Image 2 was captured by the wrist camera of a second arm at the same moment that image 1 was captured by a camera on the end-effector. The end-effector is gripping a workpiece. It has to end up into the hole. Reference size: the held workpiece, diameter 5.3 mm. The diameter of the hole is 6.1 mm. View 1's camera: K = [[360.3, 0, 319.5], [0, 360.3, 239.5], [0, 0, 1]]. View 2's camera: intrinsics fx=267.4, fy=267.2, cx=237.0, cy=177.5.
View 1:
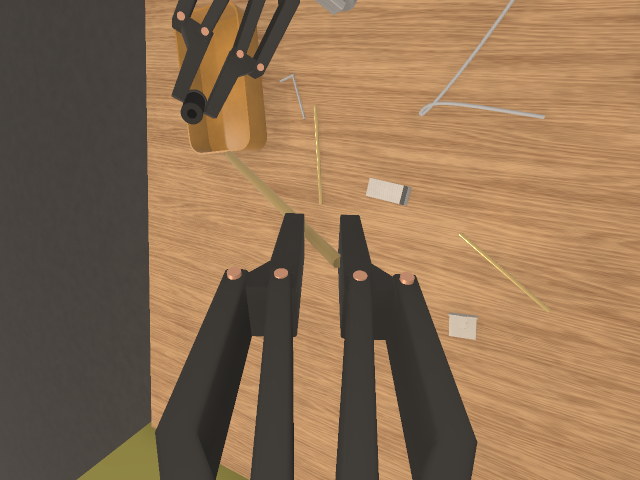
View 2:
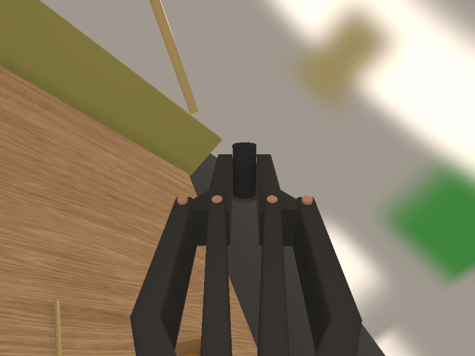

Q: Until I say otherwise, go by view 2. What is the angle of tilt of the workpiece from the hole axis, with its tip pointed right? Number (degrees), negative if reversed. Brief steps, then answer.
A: Tip at (194, 112)
50 mm back along its center line: (160, 16)
If it were straight, that would be at (188, 15)
The difference has a component of 26.4 px left
At about 1.96 px/mm, that's 26.4 / 1.96 = 13.5 mm
Its rear end leans asin(13.5 / 50) = 16° that way, so its tip points right
So: 16
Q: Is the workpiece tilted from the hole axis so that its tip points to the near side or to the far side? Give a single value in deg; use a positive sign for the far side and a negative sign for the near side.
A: 9
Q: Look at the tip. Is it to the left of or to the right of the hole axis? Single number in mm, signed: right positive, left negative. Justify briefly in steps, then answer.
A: Tip at (194, 112), hole at (244, 144)
Gap along the axis ≈ 17.8 mm
Pushed straight in, it lands at (195, 142)
Its miss has a component of 48.3 px left
Scale that way ≈ 1.69 px/mm
Offset = 48.3 / 1.69 = 28.6 mm
So: -28.6
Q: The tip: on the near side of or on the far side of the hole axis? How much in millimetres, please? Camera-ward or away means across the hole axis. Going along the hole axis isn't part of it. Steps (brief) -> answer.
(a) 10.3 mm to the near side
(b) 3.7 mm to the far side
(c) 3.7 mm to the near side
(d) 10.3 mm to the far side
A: View 2: tip at (194, 112), hole at (244, 144)
View 1: tip at (229, 154), hole at (191, 113)
Let g be the gap along the axis, d the offset away from view 2's camera, and s the offset to the right in view 2
s ≈ -28.5 mm
In view 2 it looks 18.8 mm out along the axis: 0.98 g + 0.18 d + 0.02 s = 18.8
In view 1 it looks 16.3 mm out along the axis: 0.28 g + 0.96 d - 0.05 s = 16.3
Solving: g = 17.9 mm, d = 10.3 mm
So: d
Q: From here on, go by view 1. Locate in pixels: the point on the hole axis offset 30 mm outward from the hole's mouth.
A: (188, 127)
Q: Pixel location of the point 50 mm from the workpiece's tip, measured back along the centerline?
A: (258, 183)
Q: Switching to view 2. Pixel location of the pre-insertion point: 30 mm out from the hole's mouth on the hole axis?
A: (244, 89)
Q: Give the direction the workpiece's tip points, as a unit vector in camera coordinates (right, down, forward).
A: [0.27, 0.86, 0.44]
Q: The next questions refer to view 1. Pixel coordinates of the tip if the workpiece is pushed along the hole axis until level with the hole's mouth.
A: (228, 145)
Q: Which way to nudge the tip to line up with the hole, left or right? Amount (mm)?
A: Left, 25.4 mm
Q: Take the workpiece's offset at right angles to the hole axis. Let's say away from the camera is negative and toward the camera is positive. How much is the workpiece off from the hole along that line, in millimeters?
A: -16.7 mm
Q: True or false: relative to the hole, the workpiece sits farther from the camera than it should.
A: True
